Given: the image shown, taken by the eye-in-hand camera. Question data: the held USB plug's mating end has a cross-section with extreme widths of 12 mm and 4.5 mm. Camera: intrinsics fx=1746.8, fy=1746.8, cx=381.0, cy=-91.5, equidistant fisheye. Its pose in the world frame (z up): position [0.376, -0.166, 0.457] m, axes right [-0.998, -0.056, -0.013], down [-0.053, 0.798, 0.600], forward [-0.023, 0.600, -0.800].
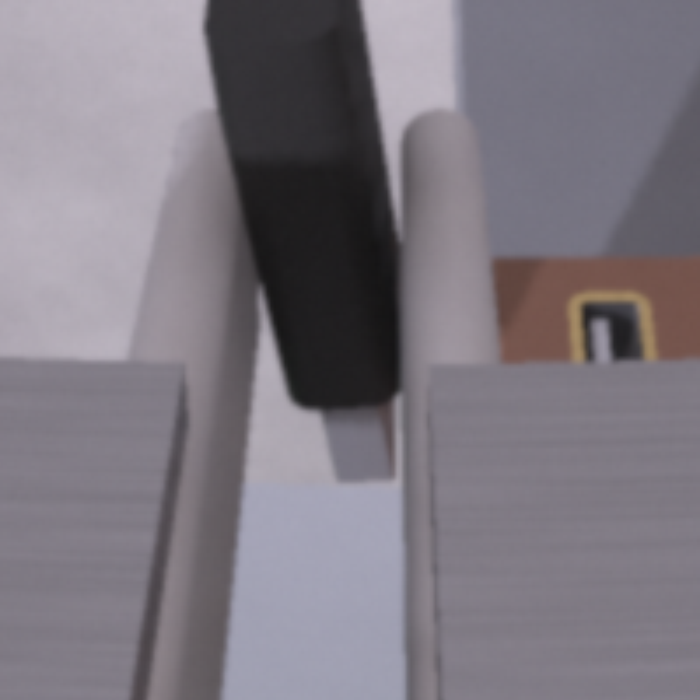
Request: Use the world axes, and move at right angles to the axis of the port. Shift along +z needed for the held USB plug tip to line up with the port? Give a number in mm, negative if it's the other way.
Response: -10.4

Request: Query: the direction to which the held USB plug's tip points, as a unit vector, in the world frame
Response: [-0.17, 0.99, 0.00]

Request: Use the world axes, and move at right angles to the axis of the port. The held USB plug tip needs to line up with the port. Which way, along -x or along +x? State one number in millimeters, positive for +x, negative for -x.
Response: -20.6

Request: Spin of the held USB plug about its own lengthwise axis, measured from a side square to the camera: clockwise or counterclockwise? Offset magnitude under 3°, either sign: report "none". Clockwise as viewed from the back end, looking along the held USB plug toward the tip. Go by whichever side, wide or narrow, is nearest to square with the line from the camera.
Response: clockwise

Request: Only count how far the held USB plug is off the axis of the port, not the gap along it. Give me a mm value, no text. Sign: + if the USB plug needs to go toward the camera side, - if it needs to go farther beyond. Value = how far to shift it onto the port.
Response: -12.3

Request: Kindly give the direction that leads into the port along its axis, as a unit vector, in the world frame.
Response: [-0.06, 1.00, 0.00]
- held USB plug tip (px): (366,421)
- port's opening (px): (614,358)
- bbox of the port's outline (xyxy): [579, 301, 651, 418]
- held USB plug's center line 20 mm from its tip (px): (332,252)
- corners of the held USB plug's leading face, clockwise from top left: (339,363), (395,359), (395,482), (336,485)
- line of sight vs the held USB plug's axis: 37°
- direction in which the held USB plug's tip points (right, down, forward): [0.11, 0.79, 0.60]
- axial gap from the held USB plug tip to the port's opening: 5.2 mm
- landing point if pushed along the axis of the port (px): (367,458)
